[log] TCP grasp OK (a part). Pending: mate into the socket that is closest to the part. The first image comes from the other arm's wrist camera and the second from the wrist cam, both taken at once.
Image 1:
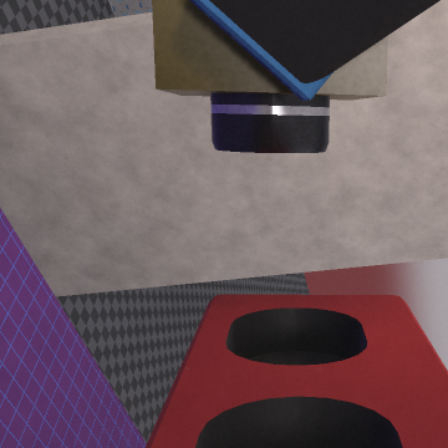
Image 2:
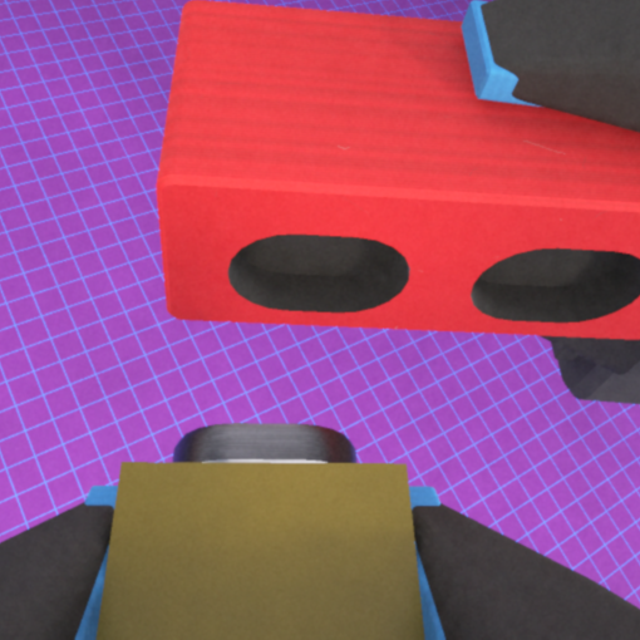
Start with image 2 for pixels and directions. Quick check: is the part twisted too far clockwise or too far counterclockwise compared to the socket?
counterclockwise

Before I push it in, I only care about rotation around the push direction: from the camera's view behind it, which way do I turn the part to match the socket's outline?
Clockwise

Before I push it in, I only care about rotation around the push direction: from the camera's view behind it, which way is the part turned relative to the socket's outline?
Counterclockwise

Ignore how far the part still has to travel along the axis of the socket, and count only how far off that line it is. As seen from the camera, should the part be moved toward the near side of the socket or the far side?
near

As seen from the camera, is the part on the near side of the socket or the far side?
far

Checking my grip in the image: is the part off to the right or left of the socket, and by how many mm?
Left, 9 mm
